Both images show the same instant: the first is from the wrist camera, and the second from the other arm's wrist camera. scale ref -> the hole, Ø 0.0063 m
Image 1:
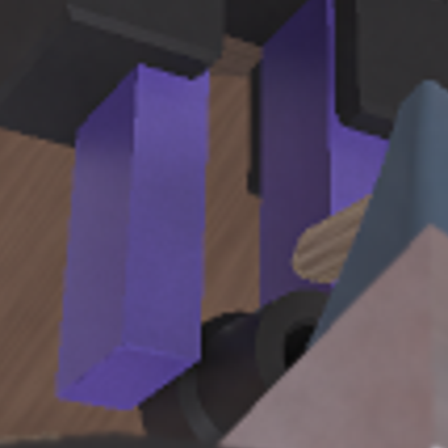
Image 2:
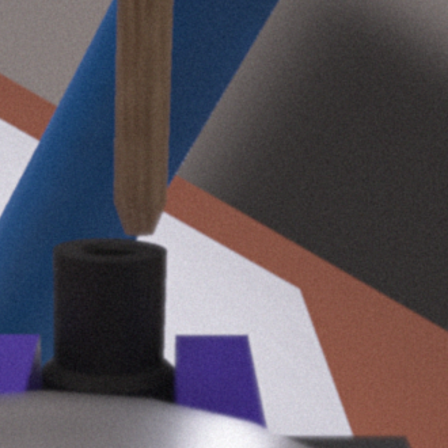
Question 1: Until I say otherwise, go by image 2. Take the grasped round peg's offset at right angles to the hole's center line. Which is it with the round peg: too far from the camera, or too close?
Too close to the camera, 8.1 mm.
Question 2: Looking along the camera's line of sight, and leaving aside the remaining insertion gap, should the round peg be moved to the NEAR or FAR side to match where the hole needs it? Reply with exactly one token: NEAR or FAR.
FAR
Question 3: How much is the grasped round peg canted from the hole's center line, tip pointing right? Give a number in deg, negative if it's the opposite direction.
0
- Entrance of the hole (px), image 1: (314, 354)
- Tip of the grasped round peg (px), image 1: (305, 263)
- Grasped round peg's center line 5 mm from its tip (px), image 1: (330, 250)
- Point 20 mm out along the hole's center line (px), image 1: (421, 305)
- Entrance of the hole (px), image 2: (110, 249)
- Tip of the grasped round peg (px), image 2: (139, 233)
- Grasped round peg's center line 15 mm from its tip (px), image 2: (142, 94)
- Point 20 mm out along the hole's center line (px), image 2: (112, 76)
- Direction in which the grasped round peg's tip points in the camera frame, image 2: [-0.03, 0.96, 0.29]
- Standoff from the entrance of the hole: 3.5 mm
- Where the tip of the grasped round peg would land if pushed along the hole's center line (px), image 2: (138, 264)
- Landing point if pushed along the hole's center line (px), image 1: (289, 273)
